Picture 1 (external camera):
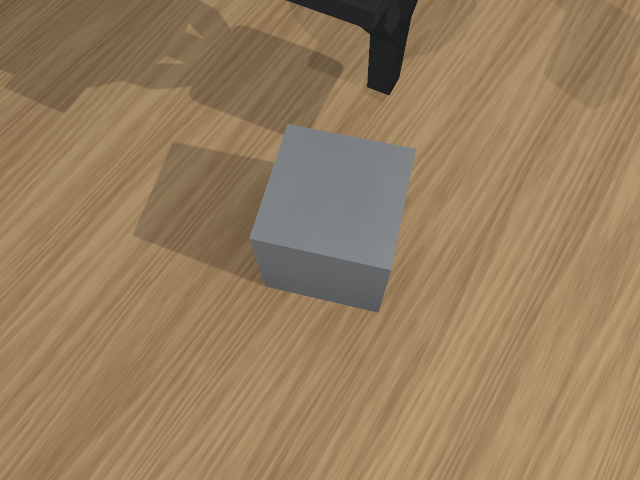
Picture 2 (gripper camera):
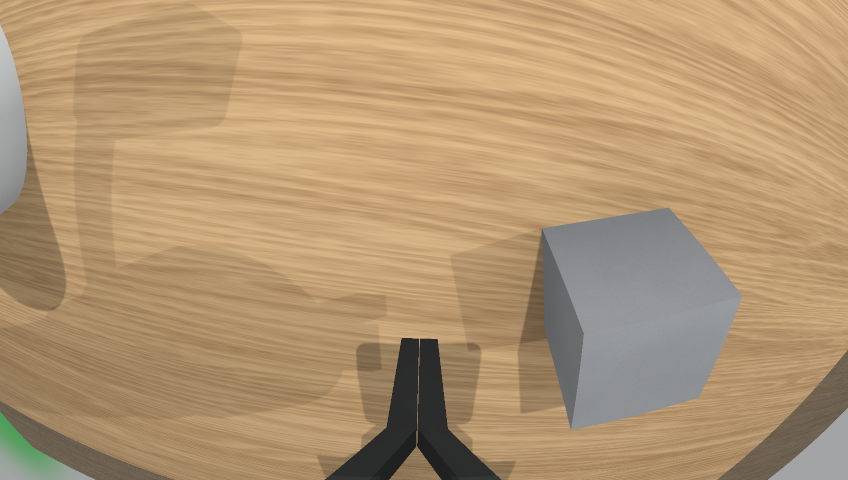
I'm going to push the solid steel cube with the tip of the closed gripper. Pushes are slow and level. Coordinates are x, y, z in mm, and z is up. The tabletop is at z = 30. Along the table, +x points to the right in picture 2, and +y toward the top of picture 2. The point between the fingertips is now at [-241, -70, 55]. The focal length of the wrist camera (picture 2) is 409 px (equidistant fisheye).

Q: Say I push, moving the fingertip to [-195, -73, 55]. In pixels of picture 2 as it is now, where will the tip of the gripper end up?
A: [577, 353]

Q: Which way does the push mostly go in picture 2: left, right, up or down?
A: right

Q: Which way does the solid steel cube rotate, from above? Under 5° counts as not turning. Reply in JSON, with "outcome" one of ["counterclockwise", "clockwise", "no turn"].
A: {"outcome": "counterclockwise"}

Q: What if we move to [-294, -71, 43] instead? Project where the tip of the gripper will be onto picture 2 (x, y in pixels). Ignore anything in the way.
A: [255, 318]

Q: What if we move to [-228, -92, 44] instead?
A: [460, 368]
